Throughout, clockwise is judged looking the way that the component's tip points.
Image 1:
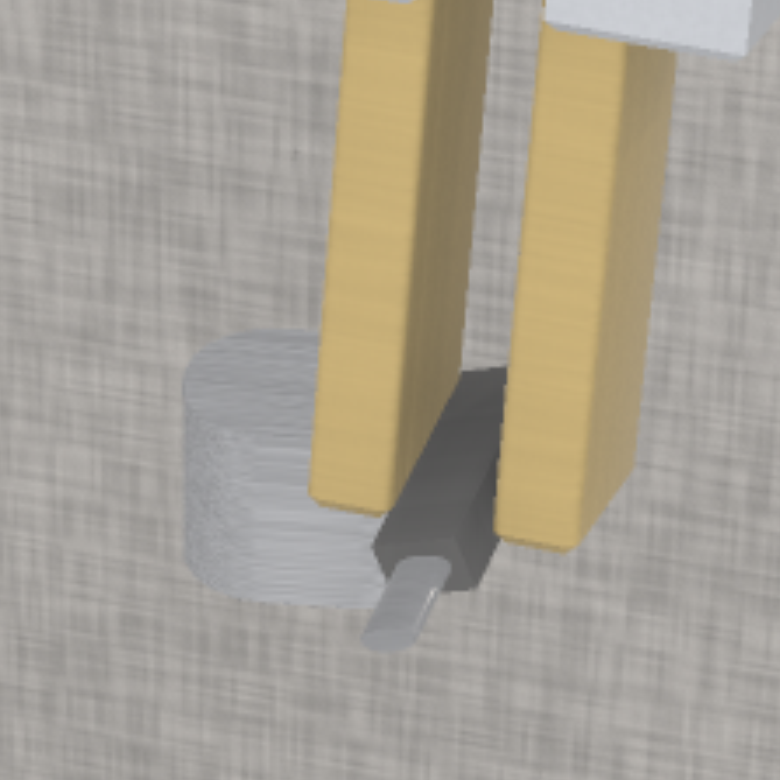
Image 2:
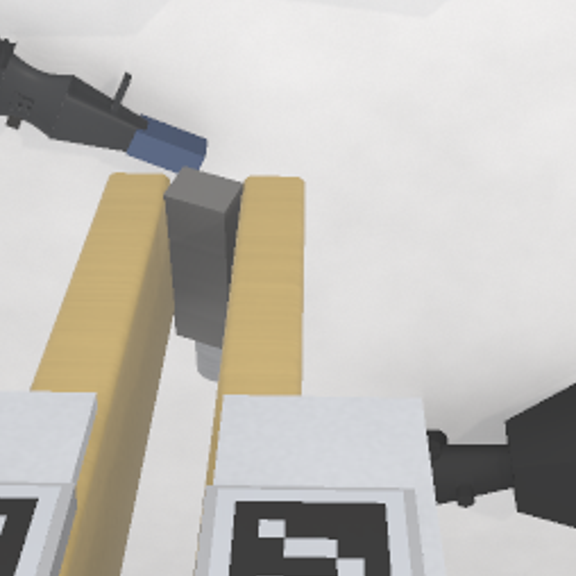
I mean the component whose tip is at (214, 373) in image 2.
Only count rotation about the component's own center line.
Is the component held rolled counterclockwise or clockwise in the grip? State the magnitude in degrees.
Clockwise, 21°
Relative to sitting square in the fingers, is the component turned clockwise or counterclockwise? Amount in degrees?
Clockwise, 21°
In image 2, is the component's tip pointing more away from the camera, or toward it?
Away
